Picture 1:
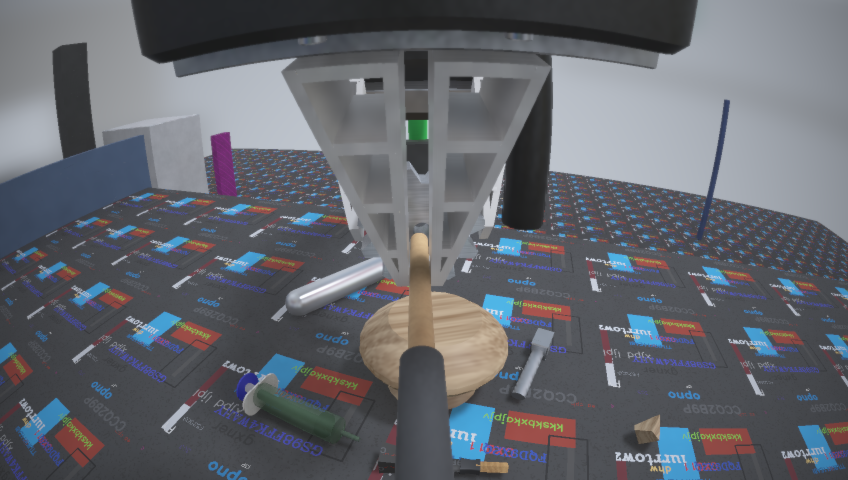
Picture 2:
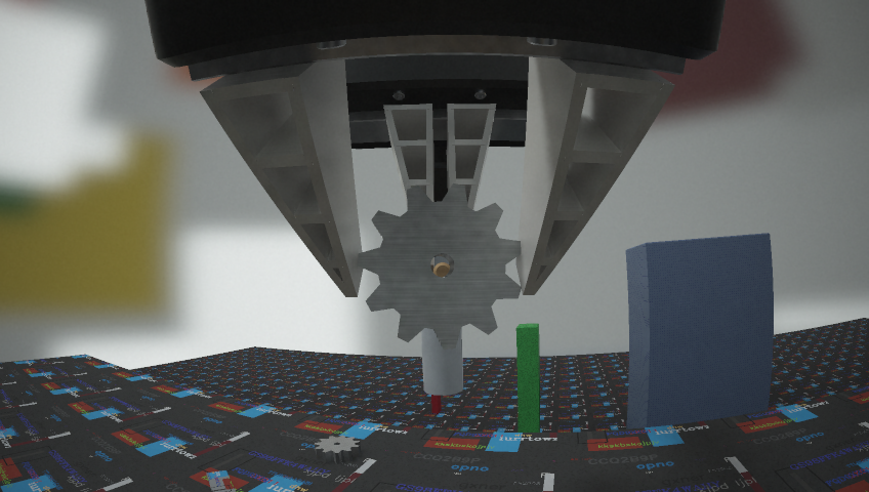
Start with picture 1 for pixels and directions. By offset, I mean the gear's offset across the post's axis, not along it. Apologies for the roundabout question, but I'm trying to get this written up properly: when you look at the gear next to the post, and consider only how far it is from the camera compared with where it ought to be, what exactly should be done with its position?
Move it farther from the camera
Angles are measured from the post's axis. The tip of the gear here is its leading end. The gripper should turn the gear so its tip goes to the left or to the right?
So the tip goes to the left.
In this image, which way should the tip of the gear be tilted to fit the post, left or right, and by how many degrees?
Left, 5 degrees
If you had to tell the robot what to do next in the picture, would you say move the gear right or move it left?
I'd say move it left.
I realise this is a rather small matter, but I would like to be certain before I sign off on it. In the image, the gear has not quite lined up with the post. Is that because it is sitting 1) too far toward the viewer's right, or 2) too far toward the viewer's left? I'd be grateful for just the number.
1
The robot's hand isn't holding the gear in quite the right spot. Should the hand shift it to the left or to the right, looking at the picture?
It should shift it to the left.
